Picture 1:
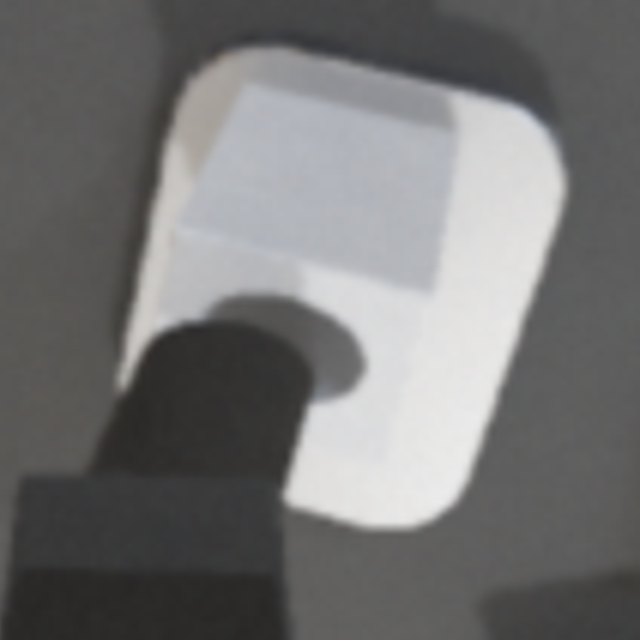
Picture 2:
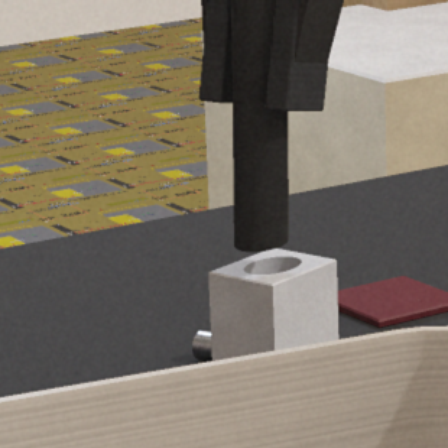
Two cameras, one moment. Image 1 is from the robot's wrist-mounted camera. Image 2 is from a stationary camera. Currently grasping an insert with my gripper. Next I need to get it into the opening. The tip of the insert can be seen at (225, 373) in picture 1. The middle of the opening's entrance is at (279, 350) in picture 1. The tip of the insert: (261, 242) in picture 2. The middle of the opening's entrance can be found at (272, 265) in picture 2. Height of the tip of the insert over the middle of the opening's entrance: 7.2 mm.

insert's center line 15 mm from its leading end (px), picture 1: (194, 459)
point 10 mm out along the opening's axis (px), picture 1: (263, 399)
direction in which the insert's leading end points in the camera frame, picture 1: [0.29, -0.49, 0.82]
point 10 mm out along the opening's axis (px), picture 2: (271, 227)
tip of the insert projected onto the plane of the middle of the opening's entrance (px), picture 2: (262, 269)
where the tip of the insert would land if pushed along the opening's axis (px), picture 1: (238, 339)

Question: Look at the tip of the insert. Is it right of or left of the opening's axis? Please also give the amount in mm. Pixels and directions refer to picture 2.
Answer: left, 3 mm

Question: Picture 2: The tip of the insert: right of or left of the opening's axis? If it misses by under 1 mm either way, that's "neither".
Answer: left

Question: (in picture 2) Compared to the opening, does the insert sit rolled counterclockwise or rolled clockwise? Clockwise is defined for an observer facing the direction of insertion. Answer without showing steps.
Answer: counterclockwise

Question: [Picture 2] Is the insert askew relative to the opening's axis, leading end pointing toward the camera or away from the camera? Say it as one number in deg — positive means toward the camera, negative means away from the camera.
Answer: -1

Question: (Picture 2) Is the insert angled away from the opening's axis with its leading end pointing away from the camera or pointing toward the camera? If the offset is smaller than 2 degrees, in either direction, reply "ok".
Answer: ok

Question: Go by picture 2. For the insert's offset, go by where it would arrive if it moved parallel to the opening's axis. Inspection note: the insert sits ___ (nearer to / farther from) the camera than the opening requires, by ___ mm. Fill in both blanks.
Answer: Nearer to, 3 mm

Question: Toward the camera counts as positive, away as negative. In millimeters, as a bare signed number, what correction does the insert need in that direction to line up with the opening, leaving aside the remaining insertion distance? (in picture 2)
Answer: -3

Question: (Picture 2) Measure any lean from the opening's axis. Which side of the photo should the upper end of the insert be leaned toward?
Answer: The left.
